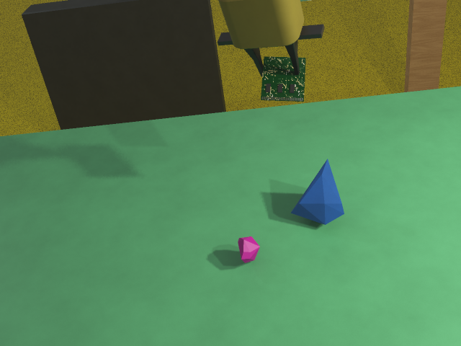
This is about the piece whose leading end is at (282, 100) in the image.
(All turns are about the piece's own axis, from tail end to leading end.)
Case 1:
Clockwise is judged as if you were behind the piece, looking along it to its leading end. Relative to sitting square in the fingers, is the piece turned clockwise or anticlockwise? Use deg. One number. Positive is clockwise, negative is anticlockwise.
-15
